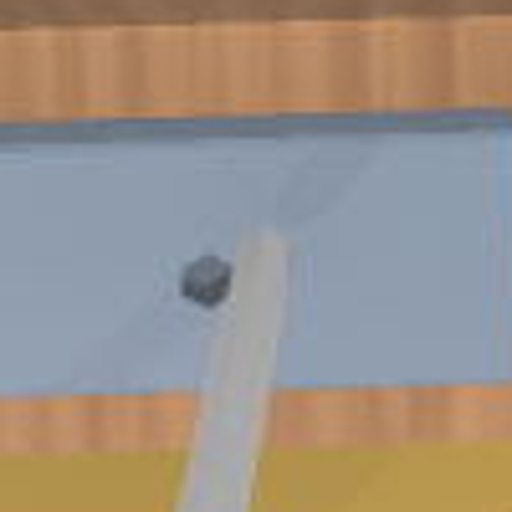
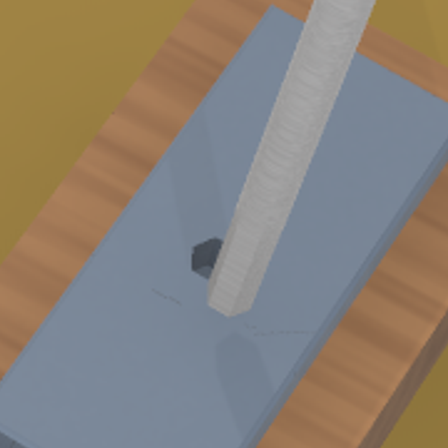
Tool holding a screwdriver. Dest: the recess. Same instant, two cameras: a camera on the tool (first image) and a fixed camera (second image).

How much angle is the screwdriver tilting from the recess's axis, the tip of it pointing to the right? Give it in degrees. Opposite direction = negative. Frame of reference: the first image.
9.8

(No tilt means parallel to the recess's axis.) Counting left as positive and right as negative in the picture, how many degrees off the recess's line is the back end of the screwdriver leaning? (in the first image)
9.8°

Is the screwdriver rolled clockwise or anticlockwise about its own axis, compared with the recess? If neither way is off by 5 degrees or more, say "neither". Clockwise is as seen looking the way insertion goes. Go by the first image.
neither

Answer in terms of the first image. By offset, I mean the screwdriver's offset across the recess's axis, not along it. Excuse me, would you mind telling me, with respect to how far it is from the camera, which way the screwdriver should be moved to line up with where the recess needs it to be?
Farther from the camera

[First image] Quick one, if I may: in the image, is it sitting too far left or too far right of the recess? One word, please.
right
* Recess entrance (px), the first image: x=208, y=281
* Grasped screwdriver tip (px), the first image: x=265, y=251
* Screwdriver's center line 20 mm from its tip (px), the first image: x=243, y=357
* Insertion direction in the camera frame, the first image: [0.00, -0.32, 0.95]
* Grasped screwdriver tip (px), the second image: x=227, y=299
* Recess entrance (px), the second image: x=215, y=260
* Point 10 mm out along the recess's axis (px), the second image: x=234, y=194
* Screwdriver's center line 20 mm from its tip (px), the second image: x=294, y=128
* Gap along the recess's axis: 2.3 mm
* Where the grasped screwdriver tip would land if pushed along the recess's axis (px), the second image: x=223, y=313
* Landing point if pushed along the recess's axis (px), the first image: x=261, y=240

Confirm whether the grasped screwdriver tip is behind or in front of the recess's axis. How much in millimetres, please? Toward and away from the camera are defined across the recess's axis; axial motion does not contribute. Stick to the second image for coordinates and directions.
In front, 4.3 mm

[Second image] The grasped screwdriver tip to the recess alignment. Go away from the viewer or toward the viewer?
Away
